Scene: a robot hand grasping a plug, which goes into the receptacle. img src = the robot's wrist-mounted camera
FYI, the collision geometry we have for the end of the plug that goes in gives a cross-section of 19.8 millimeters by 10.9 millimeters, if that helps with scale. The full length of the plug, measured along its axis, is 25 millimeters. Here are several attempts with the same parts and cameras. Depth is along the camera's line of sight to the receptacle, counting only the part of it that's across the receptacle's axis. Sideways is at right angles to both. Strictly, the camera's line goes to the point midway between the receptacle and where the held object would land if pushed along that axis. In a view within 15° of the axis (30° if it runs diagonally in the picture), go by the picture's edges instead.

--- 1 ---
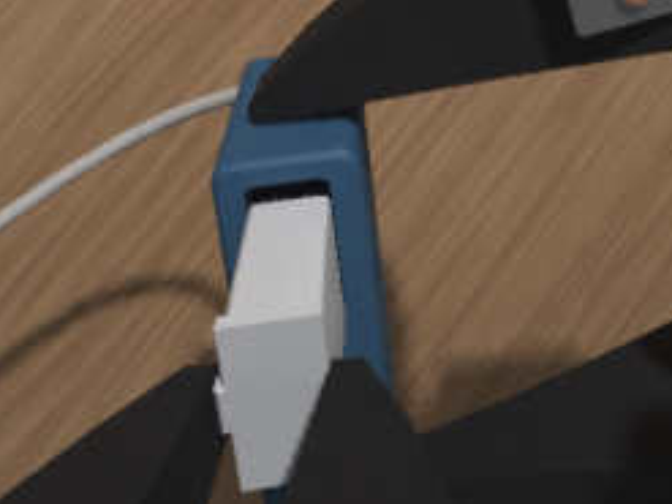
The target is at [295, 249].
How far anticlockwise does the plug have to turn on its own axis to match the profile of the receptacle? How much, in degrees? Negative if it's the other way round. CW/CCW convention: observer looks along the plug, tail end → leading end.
0

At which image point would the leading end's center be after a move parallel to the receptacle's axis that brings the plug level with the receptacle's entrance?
[298, 261]

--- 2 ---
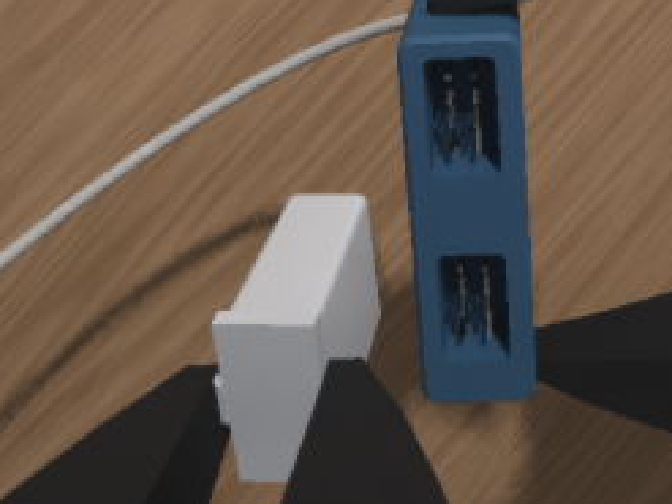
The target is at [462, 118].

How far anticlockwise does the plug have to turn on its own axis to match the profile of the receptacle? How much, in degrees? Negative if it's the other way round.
-1

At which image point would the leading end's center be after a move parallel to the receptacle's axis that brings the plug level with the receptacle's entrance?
[361, 172]

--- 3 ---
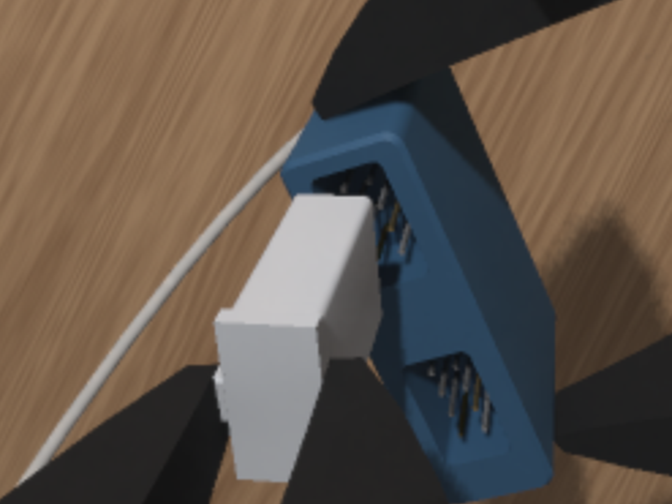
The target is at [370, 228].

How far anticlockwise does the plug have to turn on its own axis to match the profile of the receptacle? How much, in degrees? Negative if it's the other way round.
+19

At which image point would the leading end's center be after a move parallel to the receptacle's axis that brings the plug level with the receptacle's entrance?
[354, 216]

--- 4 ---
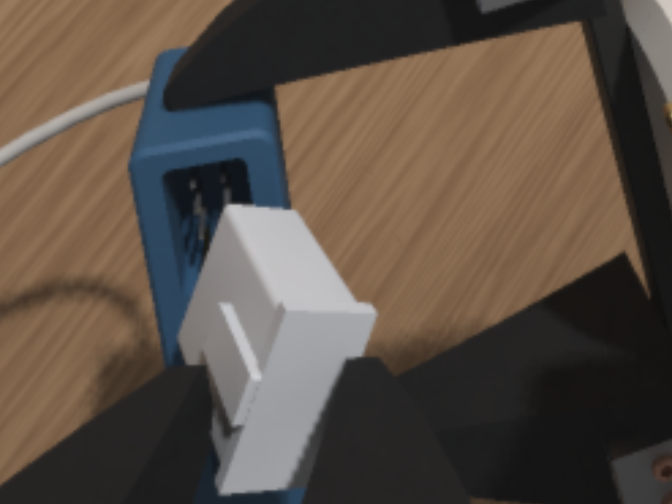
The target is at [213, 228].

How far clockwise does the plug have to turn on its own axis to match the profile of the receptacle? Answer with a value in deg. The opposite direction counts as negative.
-27

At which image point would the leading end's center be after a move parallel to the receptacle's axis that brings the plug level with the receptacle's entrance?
[239, 236]

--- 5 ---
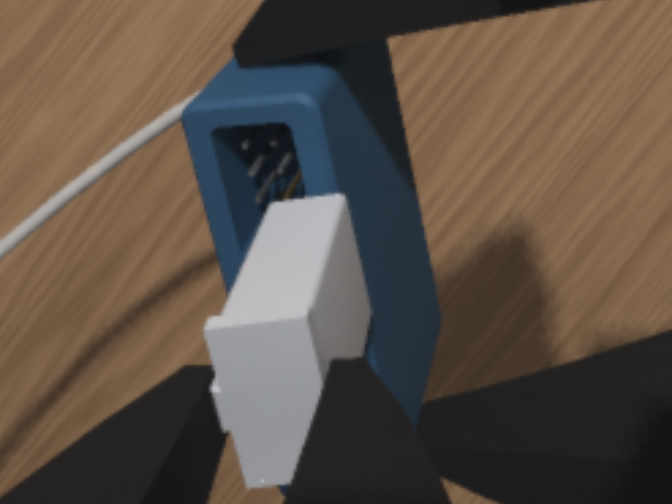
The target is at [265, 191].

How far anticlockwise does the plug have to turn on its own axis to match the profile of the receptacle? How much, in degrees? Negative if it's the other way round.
0

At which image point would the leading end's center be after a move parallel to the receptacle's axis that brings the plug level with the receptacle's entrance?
[322, 256]

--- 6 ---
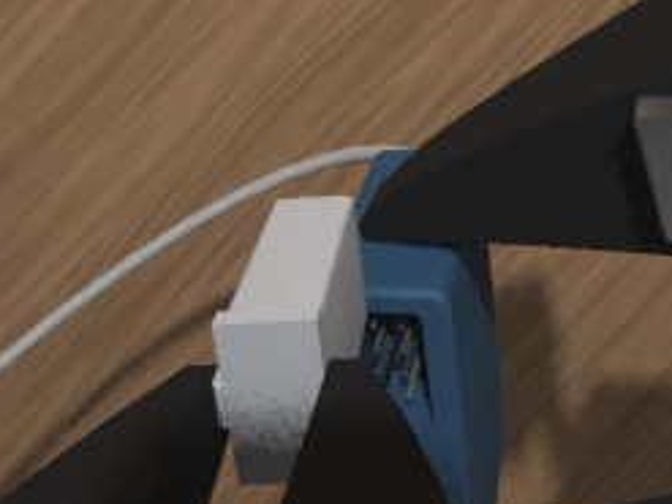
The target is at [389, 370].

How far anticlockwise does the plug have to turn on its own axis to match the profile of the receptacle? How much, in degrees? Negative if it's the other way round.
0

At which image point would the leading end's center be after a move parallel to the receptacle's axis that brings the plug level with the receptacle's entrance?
[326, 249]

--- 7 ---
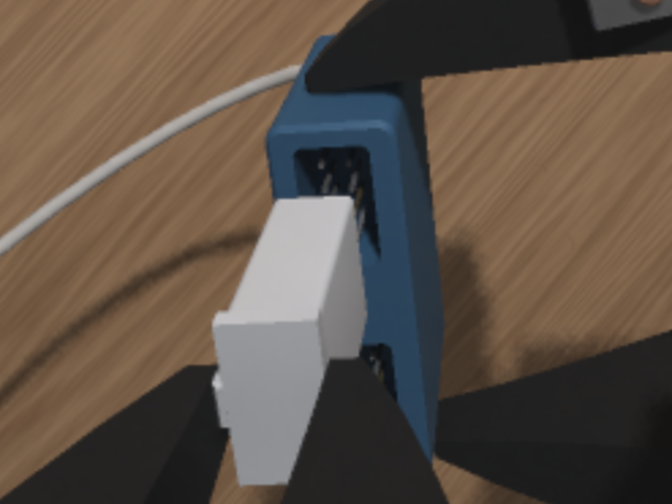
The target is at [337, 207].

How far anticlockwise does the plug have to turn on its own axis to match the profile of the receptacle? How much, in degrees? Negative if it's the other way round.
0

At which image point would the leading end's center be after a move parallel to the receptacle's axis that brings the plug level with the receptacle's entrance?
[337, 207]

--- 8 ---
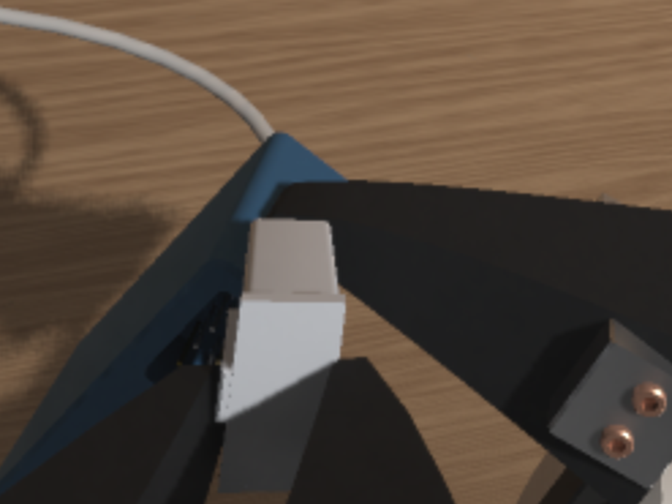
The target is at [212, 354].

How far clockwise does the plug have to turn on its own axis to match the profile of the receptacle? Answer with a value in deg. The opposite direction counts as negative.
+33

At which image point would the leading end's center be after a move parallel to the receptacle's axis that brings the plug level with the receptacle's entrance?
[289, 272]
